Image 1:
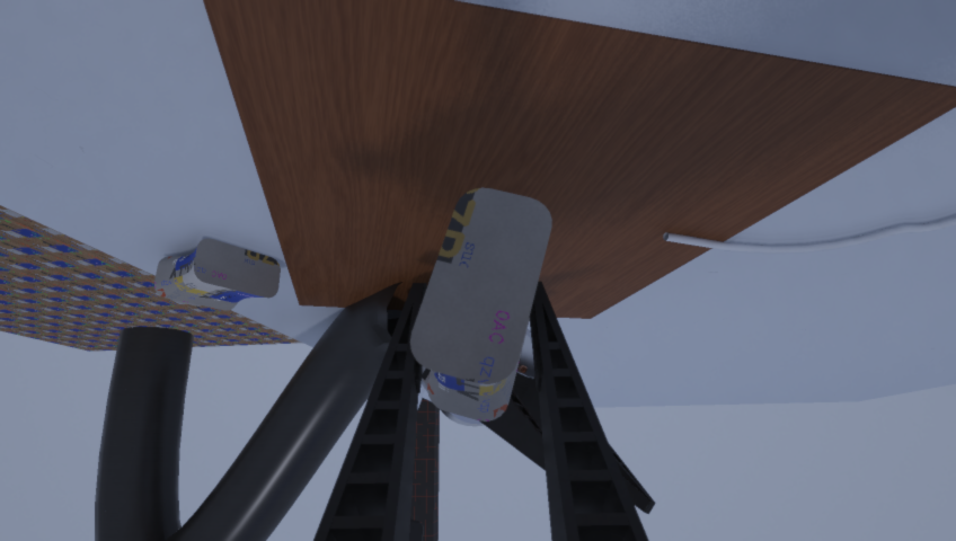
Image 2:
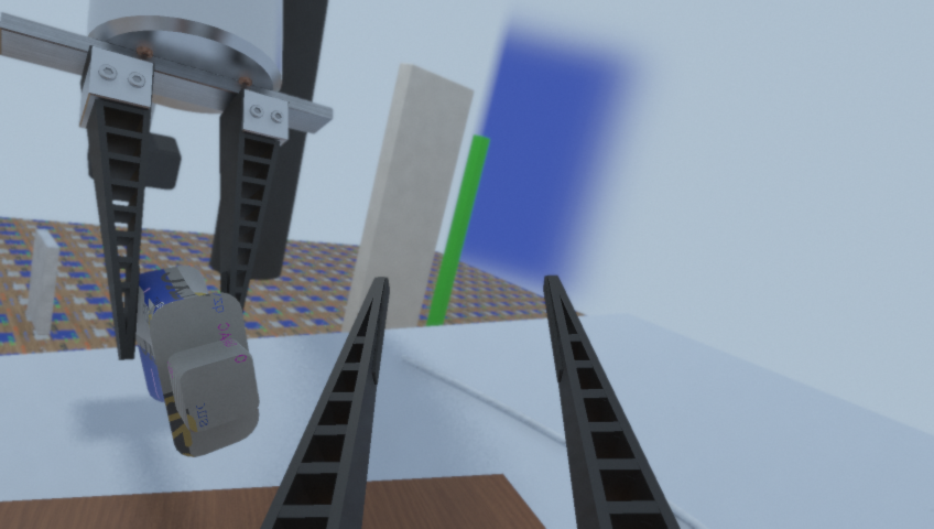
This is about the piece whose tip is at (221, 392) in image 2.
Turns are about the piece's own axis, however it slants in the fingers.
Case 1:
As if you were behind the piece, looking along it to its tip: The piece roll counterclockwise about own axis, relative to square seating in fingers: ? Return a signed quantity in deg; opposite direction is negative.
-16

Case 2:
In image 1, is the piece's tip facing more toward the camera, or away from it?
Away

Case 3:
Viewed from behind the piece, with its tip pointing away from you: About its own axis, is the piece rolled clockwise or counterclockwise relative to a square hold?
Clockwise
